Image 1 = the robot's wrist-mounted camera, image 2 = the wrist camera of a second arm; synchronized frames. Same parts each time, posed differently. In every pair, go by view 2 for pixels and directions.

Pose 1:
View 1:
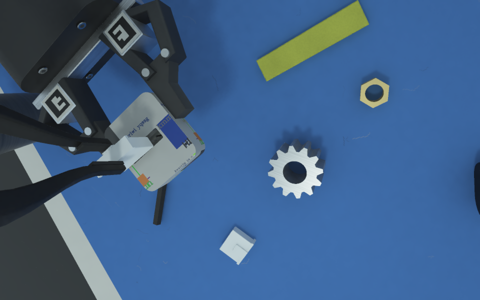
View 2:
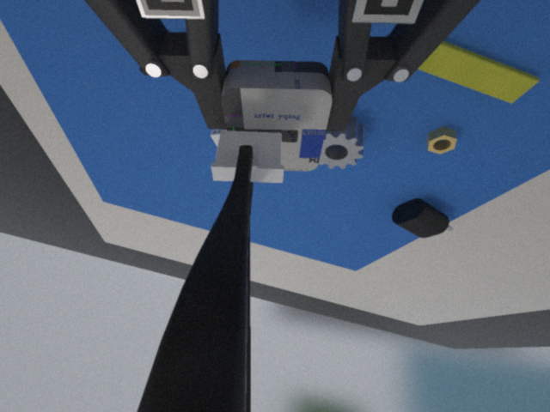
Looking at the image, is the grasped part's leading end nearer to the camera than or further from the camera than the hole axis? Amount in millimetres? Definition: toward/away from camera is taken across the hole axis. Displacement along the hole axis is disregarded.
further, 0.7 mm
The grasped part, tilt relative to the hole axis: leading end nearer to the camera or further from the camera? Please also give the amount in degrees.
further, 6°
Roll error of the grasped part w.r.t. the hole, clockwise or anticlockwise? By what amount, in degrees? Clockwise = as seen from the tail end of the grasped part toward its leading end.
clockwise, 2°

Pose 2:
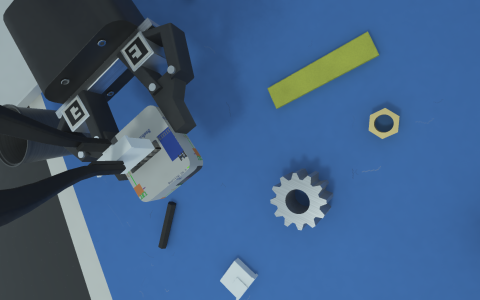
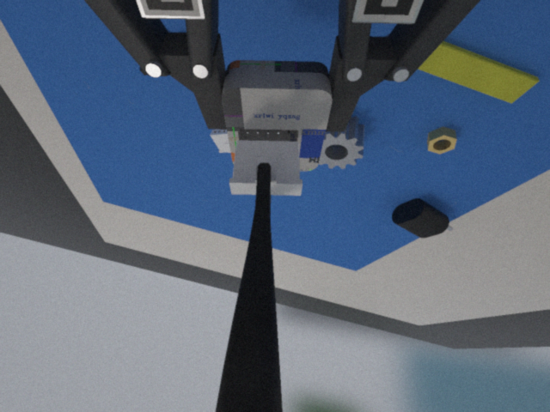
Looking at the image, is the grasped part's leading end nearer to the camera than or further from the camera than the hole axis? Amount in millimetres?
0.0 mm
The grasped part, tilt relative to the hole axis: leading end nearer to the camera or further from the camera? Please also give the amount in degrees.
0°
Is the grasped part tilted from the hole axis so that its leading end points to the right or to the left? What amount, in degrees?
0°
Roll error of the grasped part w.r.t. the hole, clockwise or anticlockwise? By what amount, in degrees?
0°

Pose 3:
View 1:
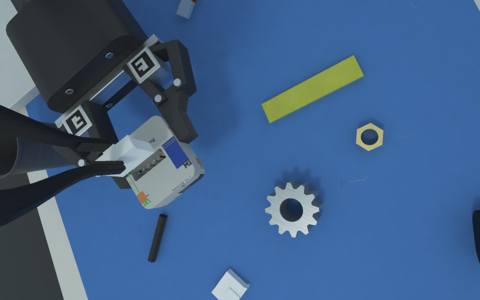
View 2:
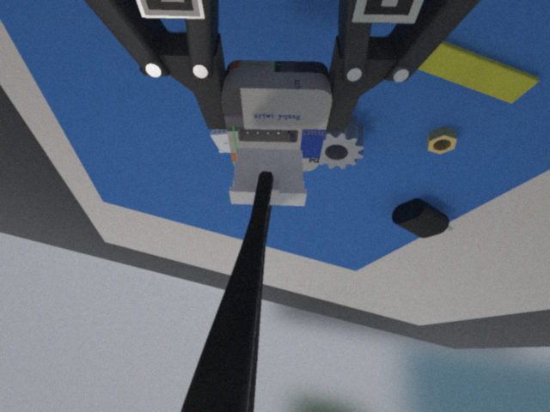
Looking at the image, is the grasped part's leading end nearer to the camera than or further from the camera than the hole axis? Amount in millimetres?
nearer, 2.0 mm
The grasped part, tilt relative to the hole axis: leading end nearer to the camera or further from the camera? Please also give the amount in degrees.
further, 3°
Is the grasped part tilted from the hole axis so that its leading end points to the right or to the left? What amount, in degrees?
0°
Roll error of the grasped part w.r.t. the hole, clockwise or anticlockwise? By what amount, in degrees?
clockwise, 1°

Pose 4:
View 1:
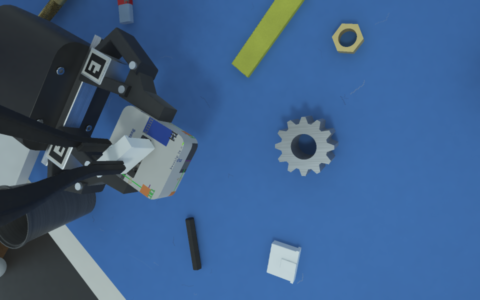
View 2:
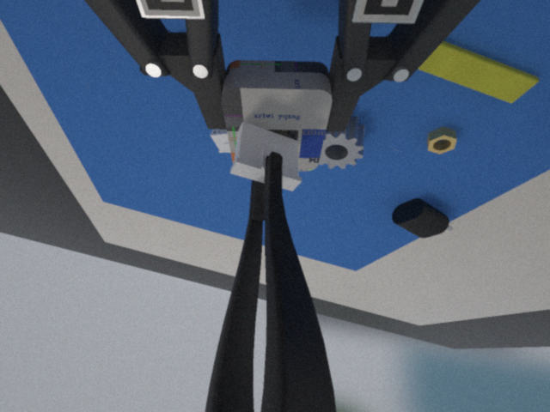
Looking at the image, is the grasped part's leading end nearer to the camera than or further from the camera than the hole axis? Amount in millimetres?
0.0 mm
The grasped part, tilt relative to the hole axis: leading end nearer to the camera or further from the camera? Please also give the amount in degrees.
0°
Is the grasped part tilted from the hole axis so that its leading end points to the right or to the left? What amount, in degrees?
0°
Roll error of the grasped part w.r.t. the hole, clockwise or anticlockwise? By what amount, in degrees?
clockwise, 25°
